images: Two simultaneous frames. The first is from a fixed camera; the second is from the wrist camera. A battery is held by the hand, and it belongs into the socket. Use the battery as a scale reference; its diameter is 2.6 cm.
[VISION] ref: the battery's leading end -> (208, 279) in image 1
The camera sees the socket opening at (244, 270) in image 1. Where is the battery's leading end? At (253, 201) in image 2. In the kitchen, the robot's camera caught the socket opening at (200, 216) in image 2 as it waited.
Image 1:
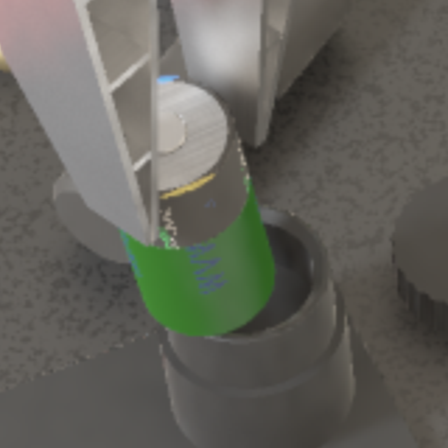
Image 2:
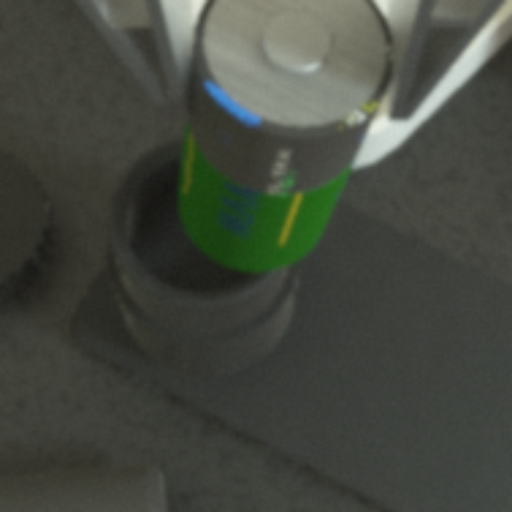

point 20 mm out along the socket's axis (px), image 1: (234, 209)
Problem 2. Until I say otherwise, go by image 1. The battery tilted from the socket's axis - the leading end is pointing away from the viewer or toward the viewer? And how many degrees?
4° away
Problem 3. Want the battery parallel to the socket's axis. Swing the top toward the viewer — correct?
no
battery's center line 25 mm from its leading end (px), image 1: (186, 209)
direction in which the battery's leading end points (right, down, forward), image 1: [0.03, 0.48, 0.88]
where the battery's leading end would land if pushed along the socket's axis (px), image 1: (212, 301)
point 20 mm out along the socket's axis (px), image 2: (196, 168)
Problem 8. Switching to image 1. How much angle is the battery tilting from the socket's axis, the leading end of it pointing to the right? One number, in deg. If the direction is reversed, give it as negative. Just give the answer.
4
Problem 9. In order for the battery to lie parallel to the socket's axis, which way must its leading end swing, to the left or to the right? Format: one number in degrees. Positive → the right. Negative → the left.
-4
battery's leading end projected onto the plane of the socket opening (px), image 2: (253, 218)
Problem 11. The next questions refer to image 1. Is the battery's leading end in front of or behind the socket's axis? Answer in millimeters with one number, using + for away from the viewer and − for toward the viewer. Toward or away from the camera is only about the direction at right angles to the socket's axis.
-6
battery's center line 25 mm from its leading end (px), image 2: (271, 134)
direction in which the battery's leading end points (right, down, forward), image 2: [-0.11, 0.36, 0.93]
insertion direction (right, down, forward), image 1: [-0.03, 0.55, 0.84]
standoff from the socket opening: 7 mm
